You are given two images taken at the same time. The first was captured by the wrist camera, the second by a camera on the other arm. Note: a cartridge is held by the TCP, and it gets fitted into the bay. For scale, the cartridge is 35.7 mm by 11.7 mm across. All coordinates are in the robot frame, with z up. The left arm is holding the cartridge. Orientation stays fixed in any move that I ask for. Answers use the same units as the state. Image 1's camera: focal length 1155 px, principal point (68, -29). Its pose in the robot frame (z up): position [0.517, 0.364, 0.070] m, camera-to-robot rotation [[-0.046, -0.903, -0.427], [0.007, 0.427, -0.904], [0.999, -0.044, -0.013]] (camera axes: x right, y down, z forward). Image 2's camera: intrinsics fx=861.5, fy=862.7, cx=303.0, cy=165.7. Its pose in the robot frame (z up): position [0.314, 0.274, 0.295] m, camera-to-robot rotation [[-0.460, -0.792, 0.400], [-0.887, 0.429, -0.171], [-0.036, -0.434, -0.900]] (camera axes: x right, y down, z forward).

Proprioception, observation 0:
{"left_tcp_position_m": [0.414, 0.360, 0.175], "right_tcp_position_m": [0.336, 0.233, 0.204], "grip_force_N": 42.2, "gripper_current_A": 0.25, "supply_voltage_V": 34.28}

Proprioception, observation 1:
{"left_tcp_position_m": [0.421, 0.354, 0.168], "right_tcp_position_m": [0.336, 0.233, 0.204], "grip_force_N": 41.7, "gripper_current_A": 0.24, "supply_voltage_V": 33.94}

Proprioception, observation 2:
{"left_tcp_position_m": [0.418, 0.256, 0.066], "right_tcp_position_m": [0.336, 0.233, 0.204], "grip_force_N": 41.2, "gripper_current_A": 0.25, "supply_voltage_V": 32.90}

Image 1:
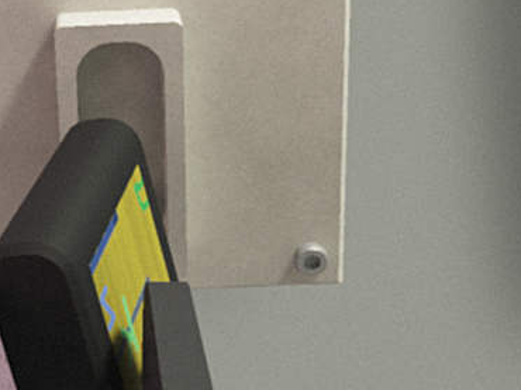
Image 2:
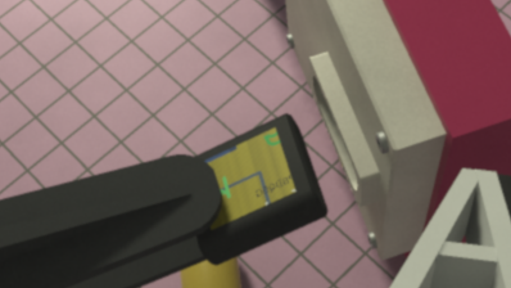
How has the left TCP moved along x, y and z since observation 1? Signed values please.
[-0.003, -0.098, -0.102]
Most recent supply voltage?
32.90 V
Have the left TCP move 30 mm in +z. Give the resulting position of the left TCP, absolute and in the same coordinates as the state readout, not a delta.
[0.418, 0.256, 0.096]
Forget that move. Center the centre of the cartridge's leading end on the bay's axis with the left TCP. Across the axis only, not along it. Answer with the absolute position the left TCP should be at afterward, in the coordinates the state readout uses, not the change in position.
[0.424, 0.255, 0.066]
